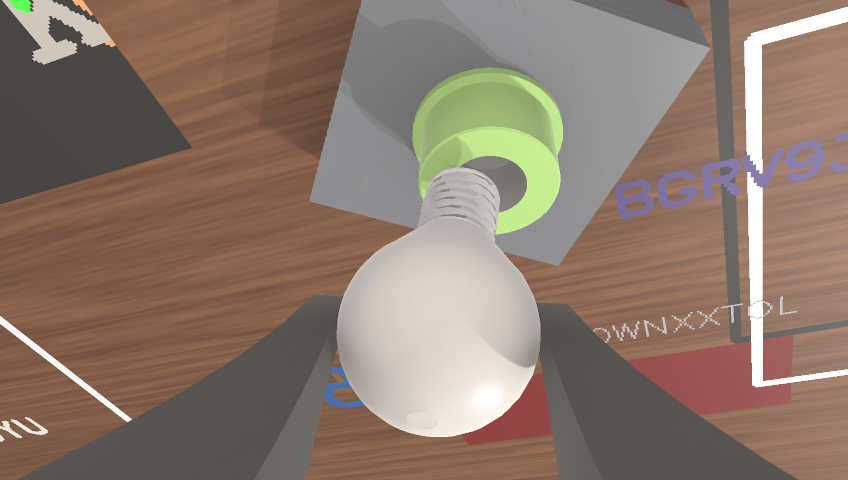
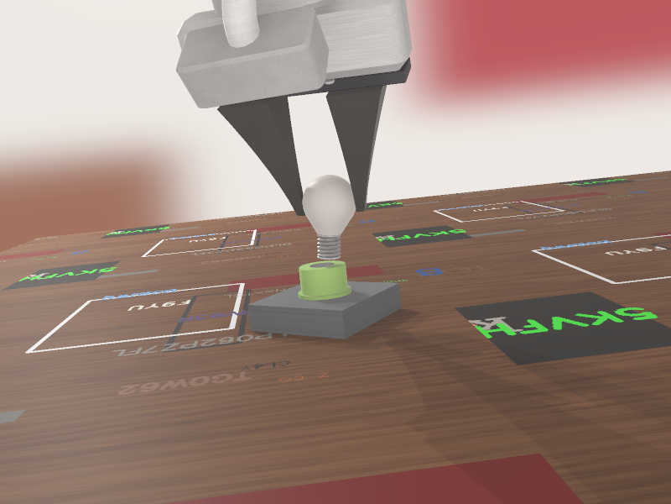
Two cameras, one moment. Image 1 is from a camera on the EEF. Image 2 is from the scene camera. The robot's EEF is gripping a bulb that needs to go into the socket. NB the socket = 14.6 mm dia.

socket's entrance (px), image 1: (488, 186)
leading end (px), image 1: (463, 194)
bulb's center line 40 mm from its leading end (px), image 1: (430, 376)
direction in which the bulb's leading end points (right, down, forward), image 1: [0.16, -0.70, 0.70]
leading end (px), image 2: (328, 257)
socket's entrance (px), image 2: (322, 265)
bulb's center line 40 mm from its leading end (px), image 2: (329, 187)
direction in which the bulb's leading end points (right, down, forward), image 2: [-0.01, 0.98, 0.19]
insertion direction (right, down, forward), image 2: [0.10, 0.98, 0.16]
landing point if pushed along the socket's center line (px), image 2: (329, 265)
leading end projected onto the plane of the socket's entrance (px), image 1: (463, 179)
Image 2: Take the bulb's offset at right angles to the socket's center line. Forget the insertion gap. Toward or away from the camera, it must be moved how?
Away from the camera
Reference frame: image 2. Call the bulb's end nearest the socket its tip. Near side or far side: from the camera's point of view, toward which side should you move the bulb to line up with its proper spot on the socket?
Far side
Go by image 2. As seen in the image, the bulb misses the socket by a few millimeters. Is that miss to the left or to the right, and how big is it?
To the right, 4 mm
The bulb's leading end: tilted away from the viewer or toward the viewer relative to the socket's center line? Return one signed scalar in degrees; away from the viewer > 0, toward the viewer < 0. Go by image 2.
1.9
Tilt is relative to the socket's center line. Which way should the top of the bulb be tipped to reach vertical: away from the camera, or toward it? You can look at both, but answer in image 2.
away
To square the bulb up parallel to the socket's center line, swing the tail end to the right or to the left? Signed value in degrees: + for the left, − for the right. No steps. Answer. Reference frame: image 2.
6.4
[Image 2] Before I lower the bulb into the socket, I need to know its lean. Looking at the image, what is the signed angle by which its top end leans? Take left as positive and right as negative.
-6.4°
